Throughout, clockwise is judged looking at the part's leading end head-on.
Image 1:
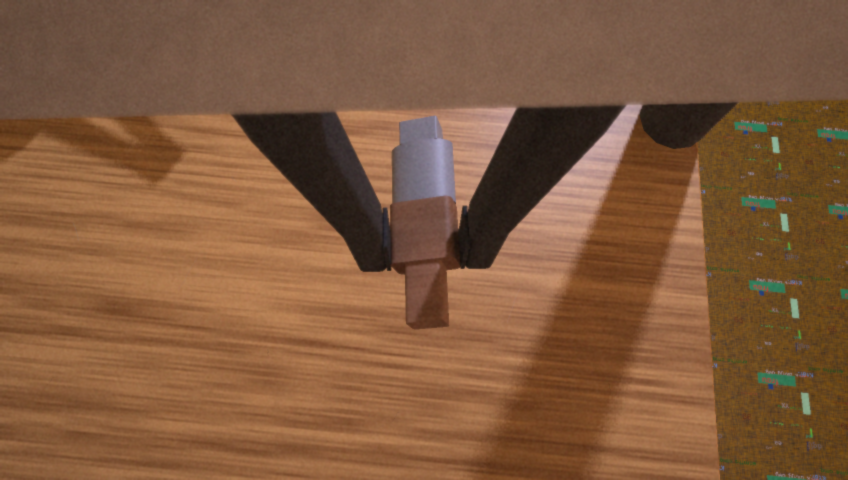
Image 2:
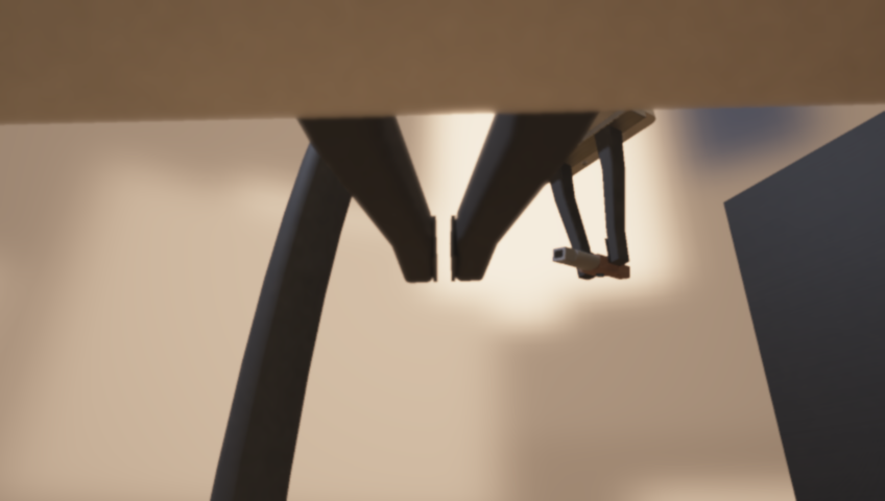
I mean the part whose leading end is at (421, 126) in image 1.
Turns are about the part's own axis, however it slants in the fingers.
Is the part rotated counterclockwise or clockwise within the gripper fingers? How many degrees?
clockwise, 15°

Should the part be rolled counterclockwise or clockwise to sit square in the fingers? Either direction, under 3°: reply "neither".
counterclockwise

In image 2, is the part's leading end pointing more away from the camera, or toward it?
toward

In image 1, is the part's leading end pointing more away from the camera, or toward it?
away
